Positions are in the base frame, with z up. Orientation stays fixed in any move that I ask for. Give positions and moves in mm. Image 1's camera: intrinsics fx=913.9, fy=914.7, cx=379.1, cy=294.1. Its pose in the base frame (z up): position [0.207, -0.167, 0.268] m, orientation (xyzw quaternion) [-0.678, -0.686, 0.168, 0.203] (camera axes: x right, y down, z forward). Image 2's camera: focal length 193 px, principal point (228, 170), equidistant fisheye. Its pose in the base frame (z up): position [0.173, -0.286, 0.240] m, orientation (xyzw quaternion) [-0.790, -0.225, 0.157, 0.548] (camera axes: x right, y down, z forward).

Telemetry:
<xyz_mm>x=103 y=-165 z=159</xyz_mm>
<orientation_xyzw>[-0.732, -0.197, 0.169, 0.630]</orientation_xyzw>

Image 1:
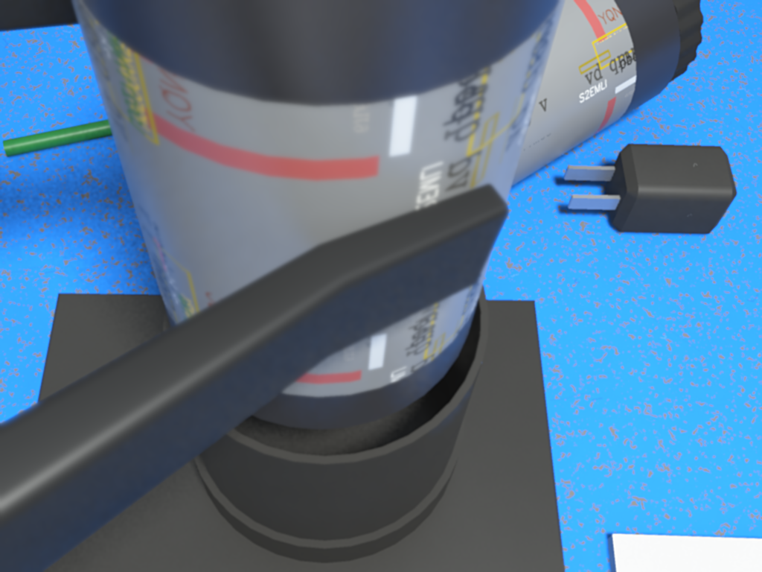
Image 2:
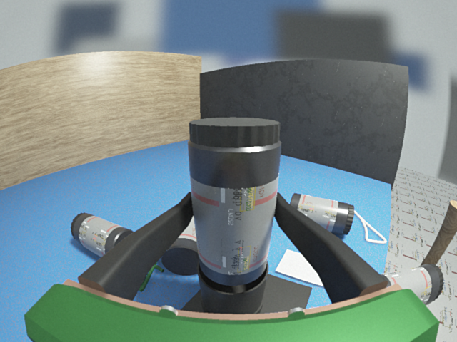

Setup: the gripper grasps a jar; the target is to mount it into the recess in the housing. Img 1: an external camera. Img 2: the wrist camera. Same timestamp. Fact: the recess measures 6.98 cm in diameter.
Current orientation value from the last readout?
[-0.732, -0.197, 0.169, 0.630]

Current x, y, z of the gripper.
x=103 y=-165 z=159

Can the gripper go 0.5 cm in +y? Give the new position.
x=103 y=-160 z=159
